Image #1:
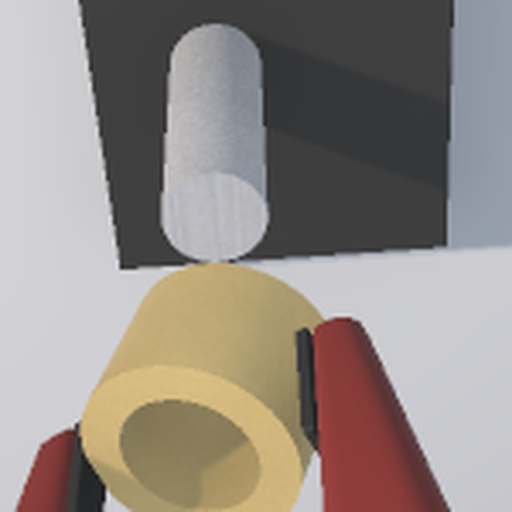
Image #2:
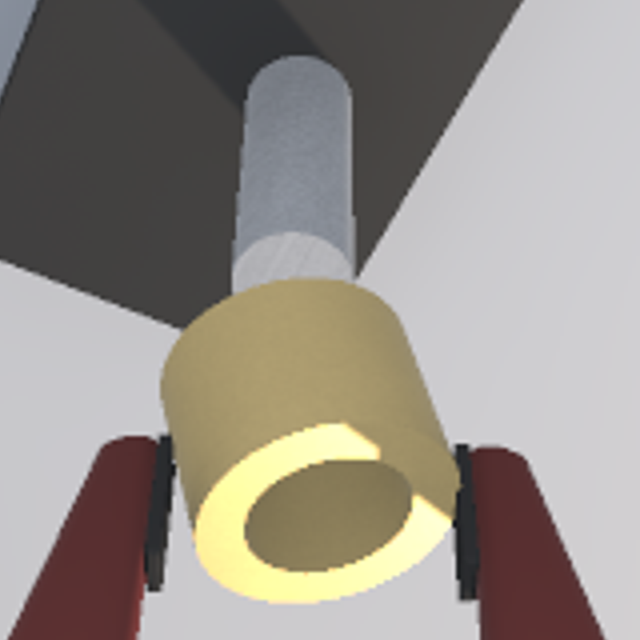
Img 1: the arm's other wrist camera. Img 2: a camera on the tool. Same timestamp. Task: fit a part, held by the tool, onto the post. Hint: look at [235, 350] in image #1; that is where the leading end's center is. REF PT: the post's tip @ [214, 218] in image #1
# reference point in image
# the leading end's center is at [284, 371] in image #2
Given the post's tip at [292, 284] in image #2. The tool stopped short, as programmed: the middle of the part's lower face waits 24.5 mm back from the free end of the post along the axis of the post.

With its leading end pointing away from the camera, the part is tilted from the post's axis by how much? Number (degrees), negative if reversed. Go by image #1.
0.0

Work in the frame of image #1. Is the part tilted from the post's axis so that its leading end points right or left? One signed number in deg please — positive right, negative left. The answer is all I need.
15.8

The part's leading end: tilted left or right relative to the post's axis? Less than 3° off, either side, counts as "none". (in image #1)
Right

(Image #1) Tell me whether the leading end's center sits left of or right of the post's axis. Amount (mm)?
Right, 2.9 mm

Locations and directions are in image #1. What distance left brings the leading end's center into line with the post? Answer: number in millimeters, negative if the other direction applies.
2.9

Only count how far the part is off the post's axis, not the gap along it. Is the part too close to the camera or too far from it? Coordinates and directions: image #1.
Too far

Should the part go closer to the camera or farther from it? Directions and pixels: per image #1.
Closer
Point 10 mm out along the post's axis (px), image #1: [214, 259]
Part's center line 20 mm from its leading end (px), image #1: [192, 450]
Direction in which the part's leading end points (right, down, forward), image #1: [0.30, -0.63, 0.71]
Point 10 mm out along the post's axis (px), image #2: [290, 332]
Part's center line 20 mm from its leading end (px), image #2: [326, 508]
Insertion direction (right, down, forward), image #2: [0.03, -0.66, 0.75]
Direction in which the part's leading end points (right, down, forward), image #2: [-0.21, -0.74, 0.64]
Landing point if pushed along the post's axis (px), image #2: [289, 248]
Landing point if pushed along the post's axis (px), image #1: [234, 243]
